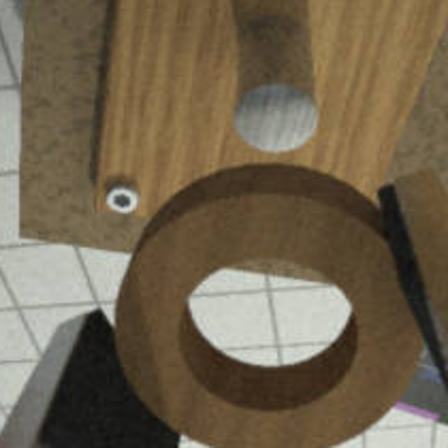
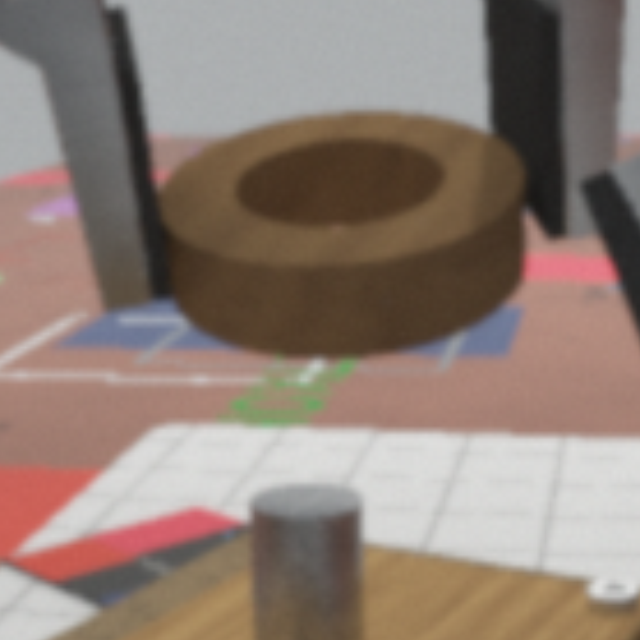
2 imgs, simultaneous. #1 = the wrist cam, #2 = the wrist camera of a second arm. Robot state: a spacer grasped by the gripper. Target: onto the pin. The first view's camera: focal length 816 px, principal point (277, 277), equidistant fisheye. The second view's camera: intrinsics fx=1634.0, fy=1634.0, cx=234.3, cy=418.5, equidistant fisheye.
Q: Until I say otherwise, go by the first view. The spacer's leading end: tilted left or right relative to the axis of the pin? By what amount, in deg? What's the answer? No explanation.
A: 1° right
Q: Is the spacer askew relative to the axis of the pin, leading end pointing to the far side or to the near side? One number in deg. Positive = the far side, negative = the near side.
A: +18
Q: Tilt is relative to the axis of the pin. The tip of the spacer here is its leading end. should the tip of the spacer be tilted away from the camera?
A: no
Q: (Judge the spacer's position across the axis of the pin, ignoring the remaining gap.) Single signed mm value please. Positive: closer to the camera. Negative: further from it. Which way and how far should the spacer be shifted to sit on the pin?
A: 13.8
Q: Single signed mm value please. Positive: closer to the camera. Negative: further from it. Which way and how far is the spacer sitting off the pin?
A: -13.8
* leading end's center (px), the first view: (270, 297)
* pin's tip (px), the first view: (275, 119)
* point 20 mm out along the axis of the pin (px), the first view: (276, 212)
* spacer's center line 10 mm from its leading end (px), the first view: (268, 336)
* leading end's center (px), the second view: (348, 270)
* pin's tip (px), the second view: (306, 499)
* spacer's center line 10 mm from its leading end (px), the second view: (340, 186)
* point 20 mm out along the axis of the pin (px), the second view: (303, 308)
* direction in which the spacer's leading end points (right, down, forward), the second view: [0.11, 0.84, 0.53]
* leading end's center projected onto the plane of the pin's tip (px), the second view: (350, 463)
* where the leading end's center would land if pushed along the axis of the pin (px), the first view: (270, 192)
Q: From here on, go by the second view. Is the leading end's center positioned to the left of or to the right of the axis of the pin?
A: right
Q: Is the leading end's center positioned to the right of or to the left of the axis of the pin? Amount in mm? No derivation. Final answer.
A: 4.8 mm right
